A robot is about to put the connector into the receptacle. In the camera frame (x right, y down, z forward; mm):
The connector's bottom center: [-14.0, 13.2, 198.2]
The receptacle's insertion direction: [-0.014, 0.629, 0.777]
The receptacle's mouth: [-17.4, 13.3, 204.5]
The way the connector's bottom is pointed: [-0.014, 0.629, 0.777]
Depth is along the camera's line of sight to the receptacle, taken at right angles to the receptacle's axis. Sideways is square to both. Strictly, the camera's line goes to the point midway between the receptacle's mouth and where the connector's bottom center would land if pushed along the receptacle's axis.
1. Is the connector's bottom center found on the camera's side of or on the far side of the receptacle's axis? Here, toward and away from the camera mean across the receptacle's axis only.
camera's side

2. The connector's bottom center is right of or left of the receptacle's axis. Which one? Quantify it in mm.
right, 2.9 mm

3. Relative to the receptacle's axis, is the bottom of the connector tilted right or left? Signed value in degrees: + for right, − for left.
0

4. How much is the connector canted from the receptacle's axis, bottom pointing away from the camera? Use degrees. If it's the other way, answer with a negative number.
0
